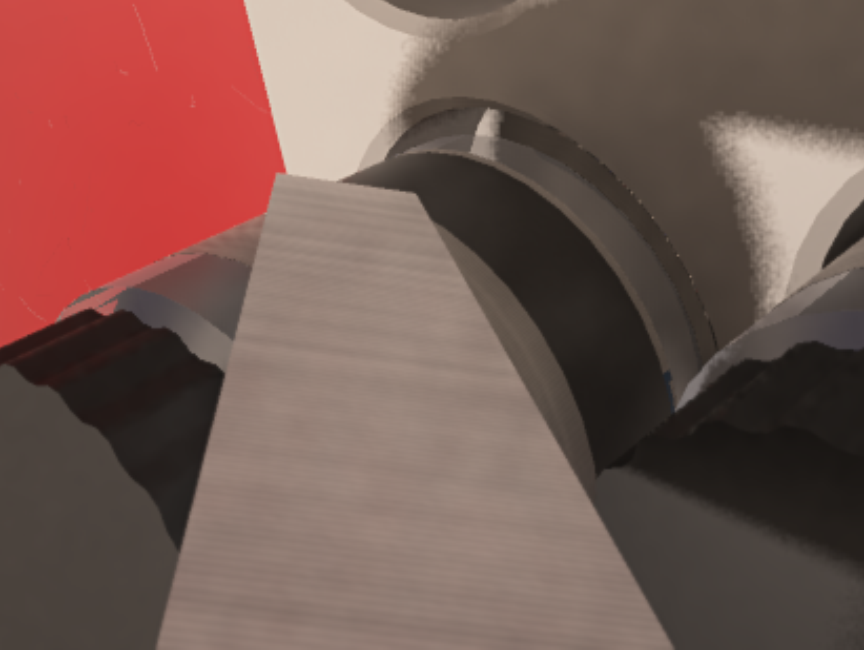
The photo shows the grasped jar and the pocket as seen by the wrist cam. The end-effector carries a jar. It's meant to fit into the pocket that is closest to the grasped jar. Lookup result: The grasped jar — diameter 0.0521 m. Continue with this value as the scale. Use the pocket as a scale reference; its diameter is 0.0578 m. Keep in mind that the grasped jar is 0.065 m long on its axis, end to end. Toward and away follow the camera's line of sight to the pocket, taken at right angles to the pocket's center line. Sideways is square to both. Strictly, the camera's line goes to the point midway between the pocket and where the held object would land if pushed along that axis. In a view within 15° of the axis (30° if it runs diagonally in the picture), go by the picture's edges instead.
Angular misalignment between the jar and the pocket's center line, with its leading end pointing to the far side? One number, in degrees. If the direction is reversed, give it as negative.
+5.9
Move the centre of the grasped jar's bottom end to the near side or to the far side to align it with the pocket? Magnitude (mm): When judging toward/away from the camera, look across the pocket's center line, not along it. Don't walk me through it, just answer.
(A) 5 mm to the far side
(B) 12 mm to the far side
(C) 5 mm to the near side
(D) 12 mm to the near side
A
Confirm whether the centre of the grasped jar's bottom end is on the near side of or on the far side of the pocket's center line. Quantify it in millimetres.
5 mm to the near side
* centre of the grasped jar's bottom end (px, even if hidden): [519, 336]
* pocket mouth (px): [513, 330]
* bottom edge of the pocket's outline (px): [648, 539]
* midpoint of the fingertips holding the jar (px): [299, 426]
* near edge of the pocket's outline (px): [651, 239]
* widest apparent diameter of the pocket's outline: 480 px
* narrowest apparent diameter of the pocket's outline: 291 px
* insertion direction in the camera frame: [0.73, -0.27, 0.62]
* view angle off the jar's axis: 45.2°
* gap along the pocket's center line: 4 mm
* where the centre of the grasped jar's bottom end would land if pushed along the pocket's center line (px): [539, 324]
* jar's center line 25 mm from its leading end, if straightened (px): [370, 435]
